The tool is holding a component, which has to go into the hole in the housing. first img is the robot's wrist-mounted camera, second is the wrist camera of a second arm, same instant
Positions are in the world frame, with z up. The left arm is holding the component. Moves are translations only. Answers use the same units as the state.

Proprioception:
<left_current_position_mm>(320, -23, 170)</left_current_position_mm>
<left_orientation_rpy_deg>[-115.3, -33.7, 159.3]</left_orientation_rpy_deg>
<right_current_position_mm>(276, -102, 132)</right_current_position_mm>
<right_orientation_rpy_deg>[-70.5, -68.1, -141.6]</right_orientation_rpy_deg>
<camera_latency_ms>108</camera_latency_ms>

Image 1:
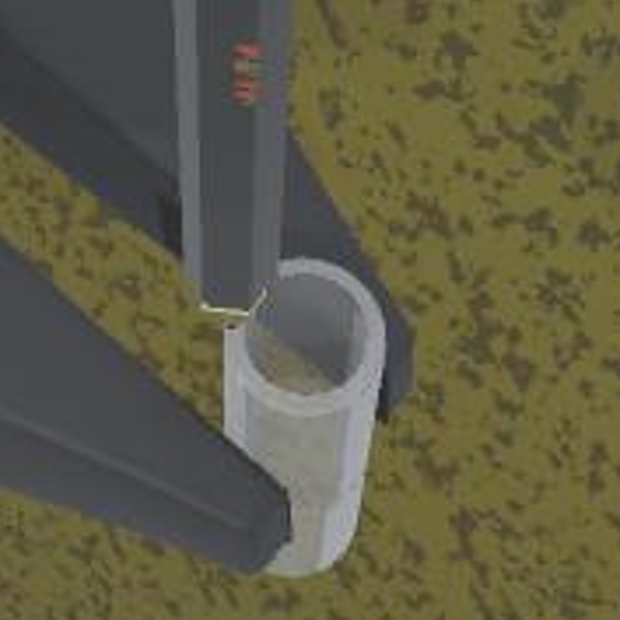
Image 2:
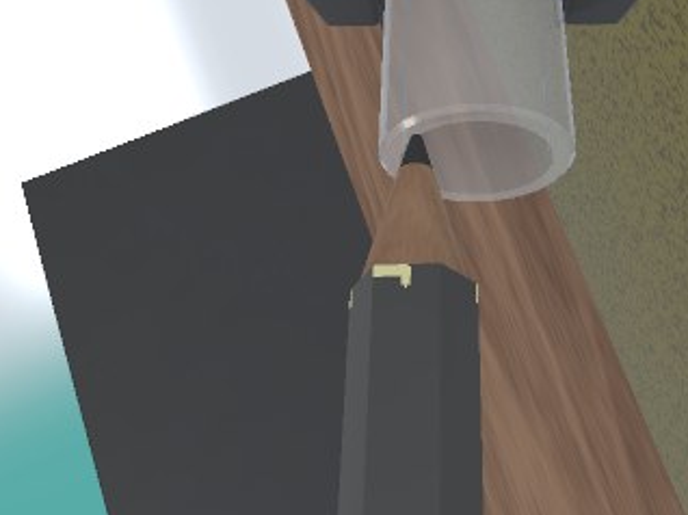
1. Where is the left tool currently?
(320, -23, 170)

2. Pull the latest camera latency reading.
108 ms
